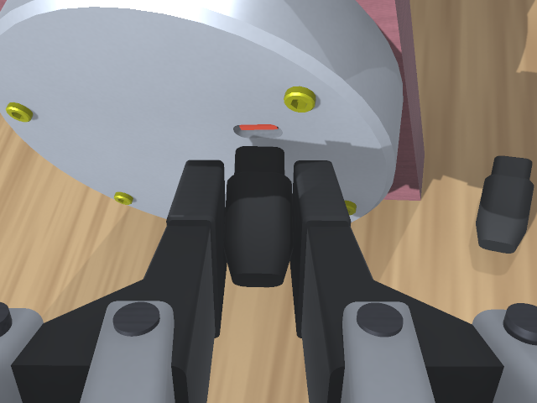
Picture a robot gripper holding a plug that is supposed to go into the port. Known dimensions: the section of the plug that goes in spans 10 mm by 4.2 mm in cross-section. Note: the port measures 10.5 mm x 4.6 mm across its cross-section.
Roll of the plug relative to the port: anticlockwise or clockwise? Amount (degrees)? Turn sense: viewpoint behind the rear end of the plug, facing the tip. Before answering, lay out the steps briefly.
Across its tip, its midline runs from (235, 150) to (284, 152)
Matched to the port, that would run from (237, 155) to (283, 147)
So it's rolled about 21° clockwise
Answer: 21 deg clockwise
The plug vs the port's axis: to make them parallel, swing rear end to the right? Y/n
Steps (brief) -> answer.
Tip at (259, 151)
20 mm back along its center line: (258, 241)
If it were straight, that would be at (237, 242)
The difference has a component of 19.7 px to the right
At about 5.38 px/mm, that's 19.7 / 5.38 = 3.7 mm
Its rear end leans asin(3.7 / 20) = 11° that way, so its tip points to the left
Answer: No
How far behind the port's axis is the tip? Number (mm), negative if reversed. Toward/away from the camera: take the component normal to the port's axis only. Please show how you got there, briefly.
Tip at (259, 151), port at (257, 131)
Gap along the axis ≈ 2.8 mm
Pushed straight in, it lands at (262, 140)
Its miss has a component of 7.4 px away from the viewer
Scale that way ≈ 2.59 px/mm
Offset = 7.4 / 2.59 = 2.9 mm
Answer: +2.9
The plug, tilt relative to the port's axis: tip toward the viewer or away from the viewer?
Away
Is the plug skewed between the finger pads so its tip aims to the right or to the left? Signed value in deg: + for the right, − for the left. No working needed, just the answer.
+1
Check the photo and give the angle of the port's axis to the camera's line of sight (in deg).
58
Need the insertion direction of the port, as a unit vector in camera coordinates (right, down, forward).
[0.21, -0.89, 0.41]
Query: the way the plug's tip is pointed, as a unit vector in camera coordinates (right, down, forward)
[0.01, -0.87, 0.49]
